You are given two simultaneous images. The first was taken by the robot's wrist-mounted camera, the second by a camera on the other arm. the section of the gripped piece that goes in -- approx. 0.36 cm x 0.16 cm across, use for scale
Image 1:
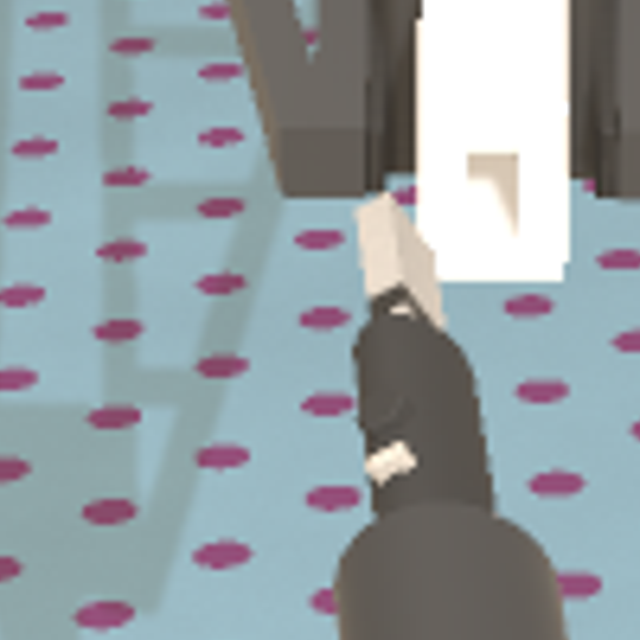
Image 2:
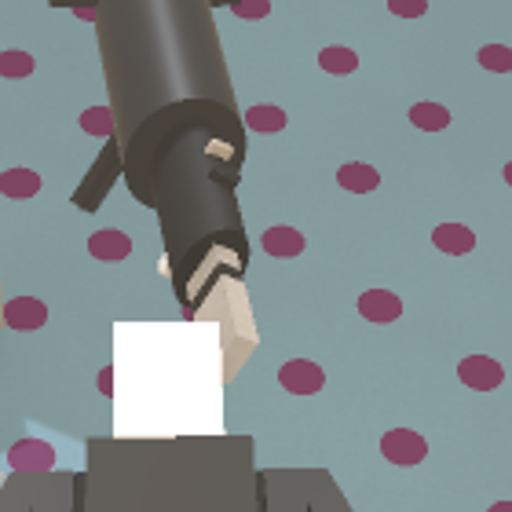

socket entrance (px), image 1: [492, 194]
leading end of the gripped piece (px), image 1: [394, 228]
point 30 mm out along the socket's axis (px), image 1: [490, 622]
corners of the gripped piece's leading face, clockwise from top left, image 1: [354, 207], [388, 189], [433, 248], [399, 266]
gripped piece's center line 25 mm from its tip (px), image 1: [452, 632]
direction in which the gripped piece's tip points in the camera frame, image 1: [-0.12, -0.64, 0.76]
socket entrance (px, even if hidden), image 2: [166, 372]
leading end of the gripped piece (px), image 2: [232, 360]
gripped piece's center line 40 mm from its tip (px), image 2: [155, 31]
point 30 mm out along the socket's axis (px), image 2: [160, 73]
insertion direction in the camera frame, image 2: [0.02, 0.63, -0.77]
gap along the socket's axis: 0.0017 m
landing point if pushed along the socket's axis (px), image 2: [233, 379]
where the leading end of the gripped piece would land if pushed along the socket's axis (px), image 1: [395, 206]
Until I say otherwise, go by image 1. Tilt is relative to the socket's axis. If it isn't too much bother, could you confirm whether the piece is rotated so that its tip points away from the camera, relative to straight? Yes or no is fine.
No
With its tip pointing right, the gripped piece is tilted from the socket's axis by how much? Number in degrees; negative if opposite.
-6.2
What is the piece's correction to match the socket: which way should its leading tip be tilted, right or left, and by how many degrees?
Right, 6.2 degrees
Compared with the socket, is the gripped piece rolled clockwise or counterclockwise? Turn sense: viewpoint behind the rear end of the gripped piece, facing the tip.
counterclockwise
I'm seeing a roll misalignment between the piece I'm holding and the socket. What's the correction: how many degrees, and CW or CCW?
30.6° CW
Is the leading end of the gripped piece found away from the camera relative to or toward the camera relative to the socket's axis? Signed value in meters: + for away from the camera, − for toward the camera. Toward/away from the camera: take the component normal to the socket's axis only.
0.0007
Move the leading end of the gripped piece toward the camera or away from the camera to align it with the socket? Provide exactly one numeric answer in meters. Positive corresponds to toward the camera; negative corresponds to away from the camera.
0.0007
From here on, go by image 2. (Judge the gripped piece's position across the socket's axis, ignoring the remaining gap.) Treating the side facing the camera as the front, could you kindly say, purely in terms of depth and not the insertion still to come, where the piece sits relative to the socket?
Behind it
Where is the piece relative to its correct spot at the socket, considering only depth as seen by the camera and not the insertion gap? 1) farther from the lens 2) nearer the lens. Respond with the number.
1
